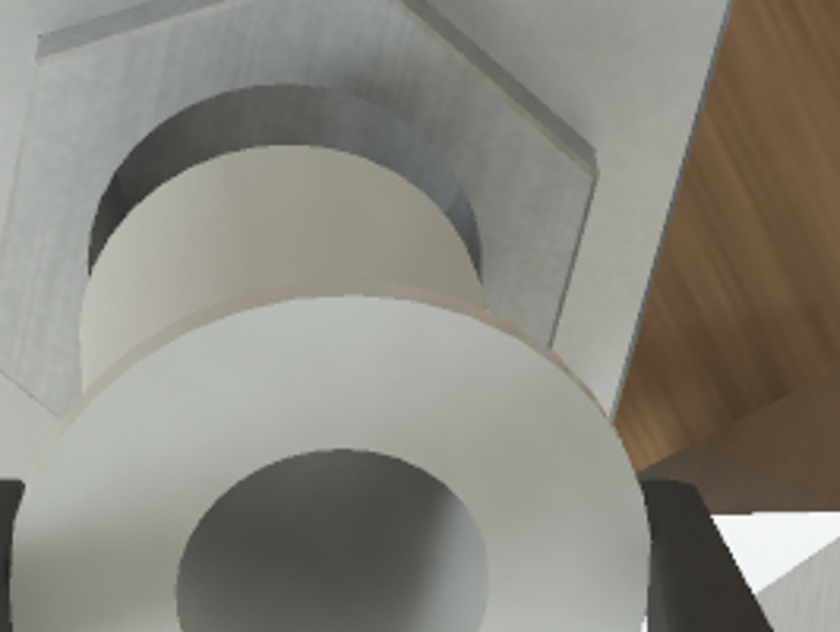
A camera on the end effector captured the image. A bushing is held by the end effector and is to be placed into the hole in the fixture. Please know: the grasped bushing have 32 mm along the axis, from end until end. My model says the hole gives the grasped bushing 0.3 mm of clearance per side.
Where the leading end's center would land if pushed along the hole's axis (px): x=284, y=267
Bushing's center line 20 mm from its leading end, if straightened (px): x=277, y=484
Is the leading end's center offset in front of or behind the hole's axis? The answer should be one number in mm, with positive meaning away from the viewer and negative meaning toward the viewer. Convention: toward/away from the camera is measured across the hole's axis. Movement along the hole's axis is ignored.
-0.2
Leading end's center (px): x=282, y=333
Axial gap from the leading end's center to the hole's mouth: 10.3 mm
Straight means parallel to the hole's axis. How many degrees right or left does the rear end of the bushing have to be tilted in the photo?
6° left.
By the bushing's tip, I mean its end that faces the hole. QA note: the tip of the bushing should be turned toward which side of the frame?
Right
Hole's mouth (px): x=285, y=269
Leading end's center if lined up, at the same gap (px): x=282, y=336
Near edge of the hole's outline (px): x=291, y=84
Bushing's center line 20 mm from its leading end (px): x=312, y=483
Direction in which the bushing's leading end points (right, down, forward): [-0.10, -0.43, 0.90]
